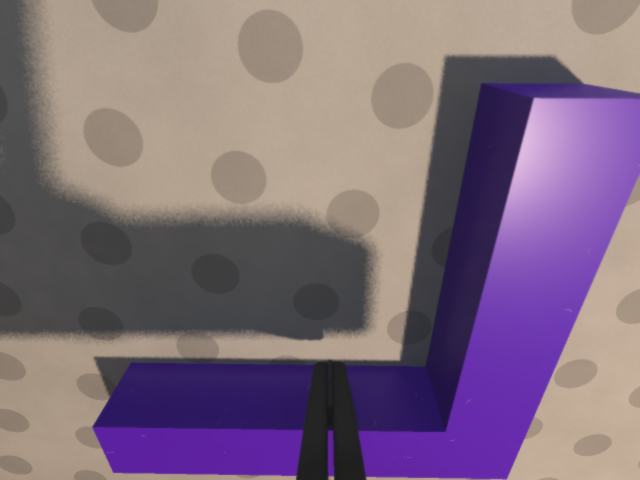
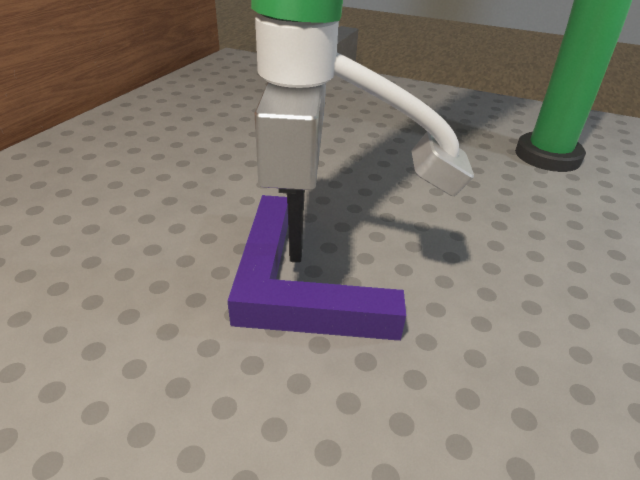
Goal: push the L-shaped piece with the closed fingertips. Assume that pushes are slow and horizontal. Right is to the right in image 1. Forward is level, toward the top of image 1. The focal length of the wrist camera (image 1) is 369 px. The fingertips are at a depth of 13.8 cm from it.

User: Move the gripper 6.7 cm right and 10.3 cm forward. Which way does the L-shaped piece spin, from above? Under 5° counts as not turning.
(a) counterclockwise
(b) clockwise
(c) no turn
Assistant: b

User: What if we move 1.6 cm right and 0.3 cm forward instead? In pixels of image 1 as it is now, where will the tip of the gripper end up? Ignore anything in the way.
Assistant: (374, 365)

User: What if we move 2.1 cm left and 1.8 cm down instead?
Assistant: (279, 334)

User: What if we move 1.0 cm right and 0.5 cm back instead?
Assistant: (354, 379)

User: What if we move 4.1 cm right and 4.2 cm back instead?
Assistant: (423, 441)

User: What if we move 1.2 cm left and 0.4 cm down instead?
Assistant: (298, 361)

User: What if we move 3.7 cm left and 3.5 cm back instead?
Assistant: (241, 427)
